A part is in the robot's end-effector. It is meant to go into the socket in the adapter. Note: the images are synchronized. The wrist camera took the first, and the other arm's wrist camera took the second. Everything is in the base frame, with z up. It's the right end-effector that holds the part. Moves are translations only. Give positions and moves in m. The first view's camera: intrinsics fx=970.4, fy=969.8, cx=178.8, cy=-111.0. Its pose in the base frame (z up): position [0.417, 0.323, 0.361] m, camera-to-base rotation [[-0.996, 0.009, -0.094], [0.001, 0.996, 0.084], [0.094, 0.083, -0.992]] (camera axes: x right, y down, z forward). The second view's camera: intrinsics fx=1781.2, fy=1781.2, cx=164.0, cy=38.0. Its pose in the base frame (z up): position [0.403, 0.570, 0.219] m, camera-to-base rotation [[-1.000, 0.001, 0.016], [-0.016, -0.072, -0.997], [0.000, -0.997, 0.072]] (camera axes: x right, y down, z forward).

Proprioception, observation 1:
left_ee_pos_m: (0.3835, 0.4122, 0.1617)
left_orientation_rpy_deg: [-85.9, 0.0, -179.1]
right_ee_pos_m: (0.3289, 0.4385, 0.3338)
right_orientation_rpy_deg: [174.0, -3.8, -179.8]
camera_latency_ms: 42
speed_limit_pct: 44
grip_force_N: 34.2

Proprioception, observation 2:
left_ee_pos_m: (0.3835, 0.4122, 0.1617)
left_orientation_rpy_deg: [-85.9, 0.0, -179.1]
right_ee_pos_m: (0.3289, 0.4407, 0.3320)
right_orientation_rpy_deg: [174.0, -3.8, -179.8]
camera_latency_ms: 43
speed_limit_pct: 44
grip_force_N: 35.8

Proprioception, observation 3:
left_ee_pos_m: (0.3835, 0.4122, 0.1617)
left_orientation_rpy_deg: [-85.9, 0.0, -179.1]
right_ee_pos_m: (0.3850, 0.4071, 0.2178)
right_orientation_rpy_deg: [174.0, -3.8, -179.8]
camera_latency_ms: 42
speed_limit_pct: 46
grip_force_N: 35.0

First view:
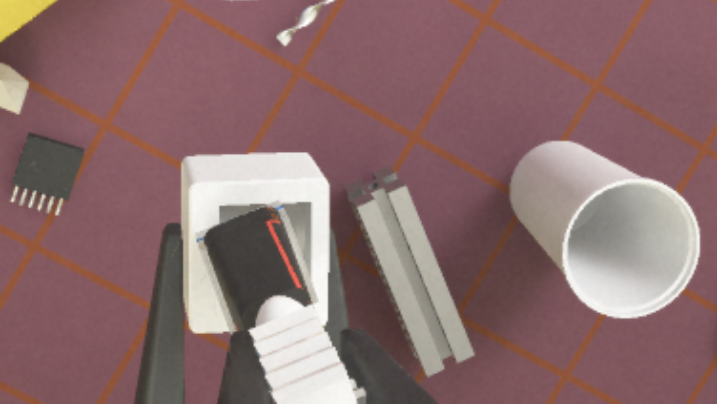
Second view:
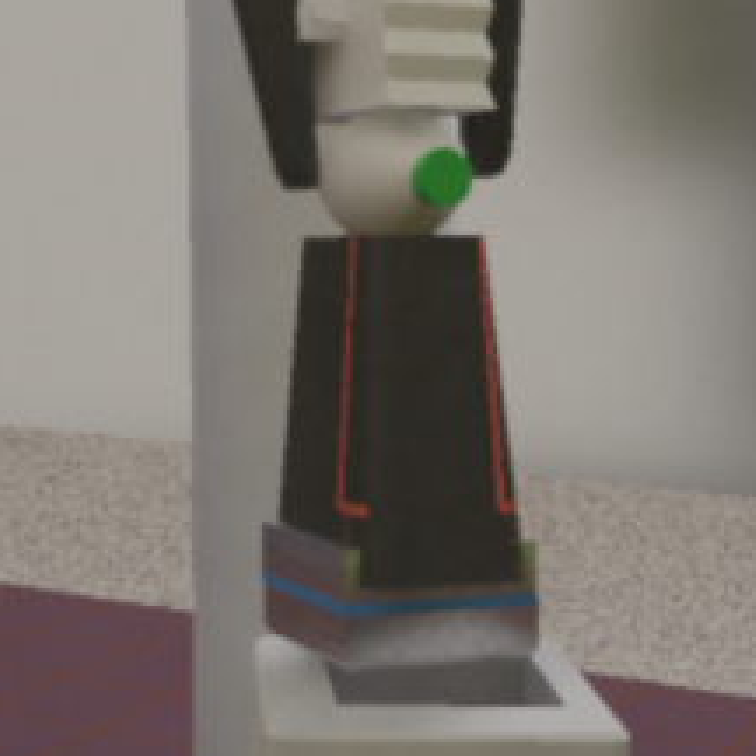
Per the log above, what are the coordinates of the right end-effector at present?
(0.3850, 0.4071, 0.2178)
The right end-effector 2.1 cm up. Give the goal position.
(0.3850, 0.4071, 0.2388)
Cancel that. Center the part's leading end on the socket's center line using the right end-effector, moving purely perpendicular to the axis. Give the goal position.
(0.3816, 0.4071, 0.2178)
